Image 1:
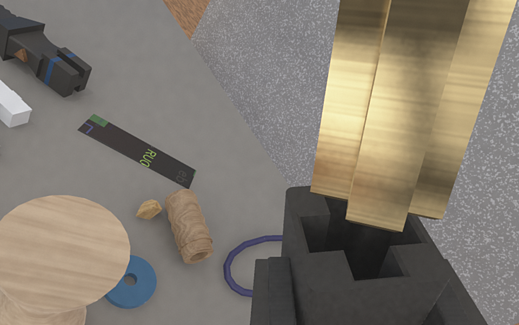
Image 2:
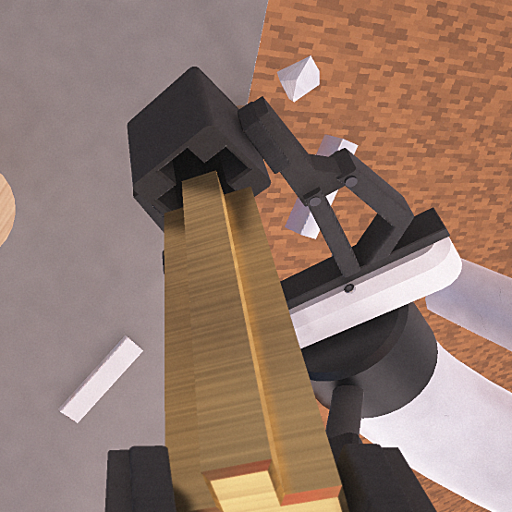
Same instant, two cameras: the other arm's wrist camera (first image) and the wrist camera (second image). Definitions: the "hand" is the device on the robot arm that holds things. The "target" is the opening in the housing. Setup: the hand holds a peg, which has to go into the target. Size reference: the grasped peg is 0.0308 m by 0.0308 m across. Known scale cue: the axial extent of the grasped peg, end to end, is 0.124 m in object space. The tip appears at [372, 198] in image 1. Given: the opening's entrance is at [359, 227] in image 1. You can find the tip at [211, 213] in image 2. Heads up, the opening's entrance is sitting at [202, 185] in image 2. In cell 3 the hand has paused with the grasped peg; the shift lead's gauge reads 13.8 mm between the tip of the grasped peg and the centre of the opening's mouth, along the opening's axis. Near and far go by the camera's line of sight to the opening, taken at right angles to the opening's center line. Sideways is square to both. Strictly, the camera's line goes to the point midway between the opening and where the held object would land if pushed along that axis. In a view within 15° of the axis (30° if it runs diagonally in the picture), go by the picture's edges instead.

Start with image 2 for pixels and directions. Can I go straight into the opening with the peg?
Not yet. Swing the peg's tail end 15.8 degrees to the far side, pivoting on its tip. Turn it 23.8 degrees counterclockwise, as seen from its tail end. Shift the peg 1.0 mm left and 1.8 mm to the near side. Then slide it straight in.
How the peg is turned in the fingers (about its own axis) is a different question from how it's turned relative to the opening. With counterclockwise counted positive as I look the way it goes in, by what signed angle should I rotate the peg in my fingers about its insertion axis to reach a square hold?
-21.7°
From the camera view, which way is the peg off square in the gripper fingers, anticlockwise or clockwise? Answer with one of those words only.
anticlockwise
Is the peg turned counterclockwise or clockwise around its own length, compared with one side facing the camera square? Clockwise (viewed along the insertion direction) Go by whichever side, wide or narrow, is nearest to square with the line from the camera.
Counterclockwise
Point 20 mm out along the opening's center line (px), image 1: [374, 174]
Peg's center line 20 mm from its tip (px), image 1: [390, 123]
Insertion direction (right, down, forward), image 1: [-0.01, 0.78, 0.63]
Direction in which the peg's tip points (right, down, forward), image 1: [-0.08, 0.91, 0.40]
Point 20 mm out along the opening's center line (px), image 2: [210, 222]
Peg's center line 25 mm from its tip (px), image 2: [216, 248]
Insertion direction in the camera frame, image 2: [-0.03, -0.73, 0.68]
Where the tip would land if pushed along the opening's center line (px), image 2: [205, 188]
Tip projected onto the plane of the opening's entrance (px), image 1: [361, 232]
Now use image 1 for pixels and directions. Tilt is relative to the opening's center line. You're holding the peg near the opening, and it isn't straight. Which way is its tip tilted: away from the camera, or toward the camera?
toward
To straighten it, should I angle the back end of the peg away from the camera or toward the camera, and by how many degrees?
Toward the camera, 15.7 degrees
